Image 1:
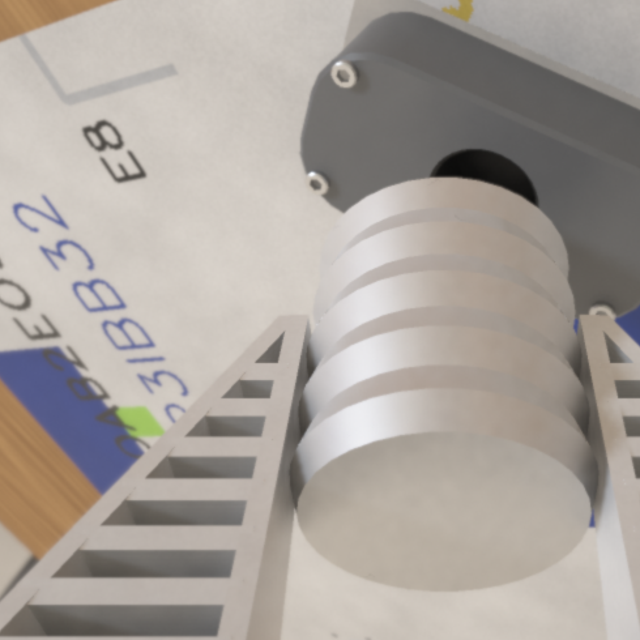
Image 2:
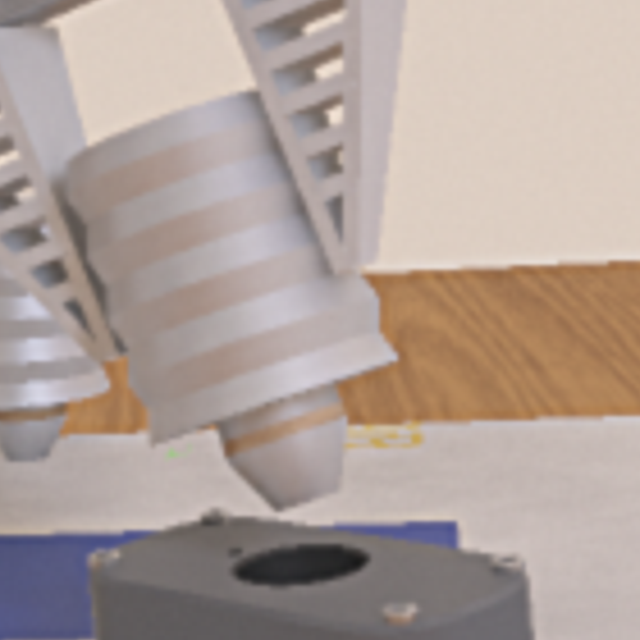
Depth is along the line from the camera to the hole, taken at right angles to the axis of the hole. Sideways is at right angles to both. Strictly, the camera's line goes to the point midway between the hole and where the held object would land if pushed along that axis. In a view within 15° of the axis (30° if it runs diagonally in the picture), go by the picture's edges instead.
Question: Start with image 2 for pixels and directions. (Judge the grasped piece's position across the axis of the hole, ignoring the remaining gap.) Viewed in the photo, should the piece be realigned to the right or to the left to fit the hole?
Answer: Left
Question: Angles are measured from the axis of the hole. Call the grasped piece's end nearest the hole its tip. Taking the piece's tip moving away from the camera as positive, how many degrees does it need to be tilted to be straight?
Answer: 14°
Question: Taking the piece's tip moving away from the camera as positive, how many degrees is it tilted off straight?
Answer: -14°
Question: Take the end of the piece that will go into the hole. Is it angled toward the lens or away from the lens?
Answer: Toward the lens
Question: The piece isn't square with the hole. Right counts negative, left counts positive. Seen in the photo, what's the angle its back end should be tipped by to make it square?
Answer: -13°
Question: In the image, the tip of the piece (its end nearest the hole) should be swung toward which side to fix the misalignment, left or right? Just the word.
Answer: left
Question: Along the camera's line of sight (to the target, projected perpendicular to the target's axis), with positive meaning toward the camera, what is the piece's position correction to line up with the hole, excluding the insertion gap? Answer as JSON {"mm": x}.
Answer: {"mm": -4}
